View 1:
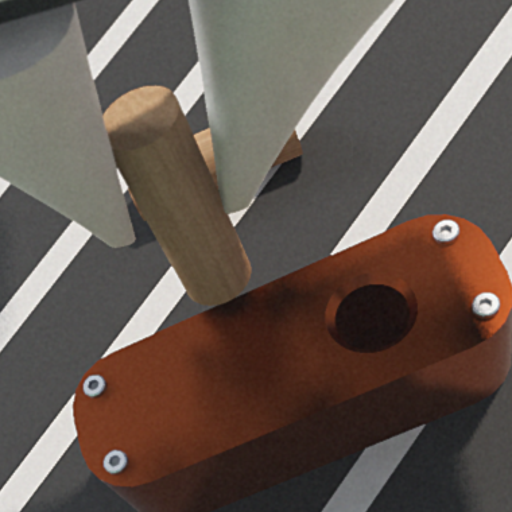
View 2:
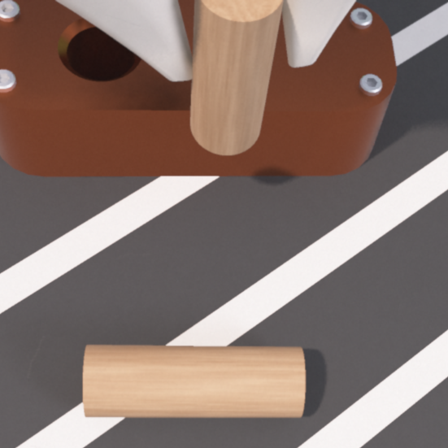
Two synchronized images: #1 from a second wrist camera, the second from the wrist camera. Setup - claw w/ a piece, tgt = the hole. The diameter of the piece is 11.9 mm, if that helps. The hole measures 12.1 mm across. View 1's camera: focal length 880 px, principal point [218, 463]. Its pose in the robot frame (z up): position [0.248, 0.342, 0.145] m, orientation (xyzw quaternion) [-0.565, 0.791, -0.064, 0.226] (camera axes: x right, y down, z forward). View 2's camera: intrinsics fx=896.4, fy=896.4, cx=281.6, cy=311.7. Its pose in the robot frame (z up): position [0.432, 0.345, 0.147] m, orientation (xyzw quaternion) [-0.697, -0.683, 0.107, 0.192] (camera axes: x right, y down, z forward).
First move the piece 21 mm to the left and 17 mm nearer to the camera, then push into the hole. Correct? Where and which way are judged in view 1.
Not yet. That move goes the wrong way. Tilt the piece's upper end 5.4 deg nearer to the camera, pivoting on its lower end. Move the piece 21 mm to the right and 17 mm nearer to the camera. Then guide it straight in.
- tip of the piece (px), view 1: [217, 276]
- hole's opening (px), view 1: [370, 312]
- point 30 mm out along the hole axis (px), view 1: [340, 195]
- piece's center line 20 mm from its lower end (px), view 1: [177, 195]
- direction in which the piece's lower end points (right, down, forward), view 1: [0.31, 0.44, 0.85]
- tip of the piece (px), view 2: [225, 124]
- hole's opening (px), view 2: [100, 47]
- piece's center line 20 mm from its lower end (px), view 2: [233, 53]
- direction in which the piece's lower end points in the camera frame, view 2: [-0.12, 0.33, 0.94]
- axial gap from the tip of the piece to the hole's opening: 2 mm
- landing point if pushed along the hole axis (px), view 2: [224, 130]
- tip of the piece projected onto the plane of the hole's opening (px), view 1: [220, 282]
